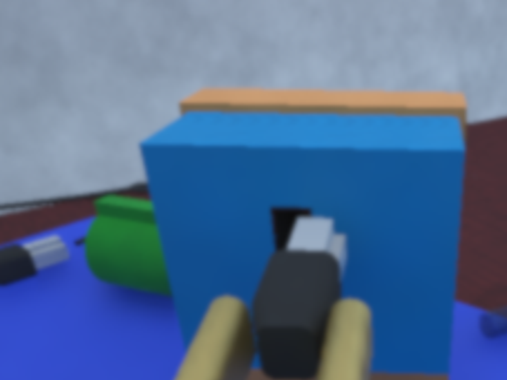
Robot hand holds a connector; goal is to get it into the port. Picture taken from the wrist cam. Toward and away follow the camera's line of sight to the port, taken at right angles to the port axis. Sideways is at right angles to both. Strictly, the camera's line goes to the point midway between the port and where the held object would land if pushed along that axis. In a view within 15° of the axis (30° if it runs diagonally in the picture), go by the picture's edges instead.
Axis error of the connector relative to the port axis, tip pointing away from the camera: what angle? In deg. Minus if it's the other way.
-4

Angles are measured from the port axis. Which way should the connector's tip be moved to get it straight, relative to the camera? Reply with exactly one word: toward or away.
away

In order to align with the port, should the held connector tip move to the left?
Yes

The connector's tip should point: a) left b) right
b

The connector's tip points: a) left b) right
a

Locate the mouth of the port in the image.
x=293, y=238

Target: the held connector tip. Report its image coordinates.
x=317, y=244

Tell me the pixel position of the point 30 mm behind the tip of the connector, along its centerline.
x=292, y=335

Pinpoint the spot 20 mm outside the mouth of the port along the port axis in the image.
x=271, y=284

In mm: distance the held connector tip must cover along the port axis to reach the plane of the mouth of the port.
1.6 mm

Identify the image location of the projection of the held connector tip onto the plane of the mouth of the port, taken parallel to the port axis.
x=319, y=241
